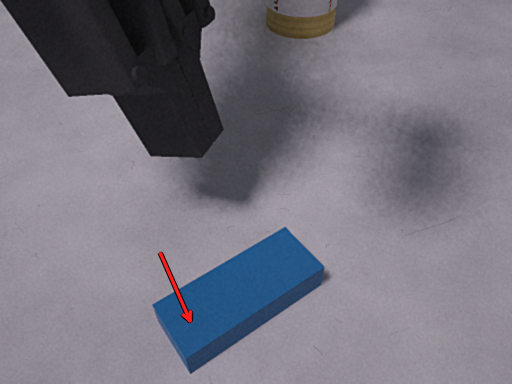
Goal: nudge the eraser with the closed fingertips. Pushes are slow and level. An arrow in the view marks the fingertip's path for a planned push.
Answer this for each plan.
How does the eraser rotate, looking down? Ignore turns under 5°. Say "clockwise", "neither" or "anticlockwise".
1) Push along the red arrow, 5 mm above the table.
anticlockwise
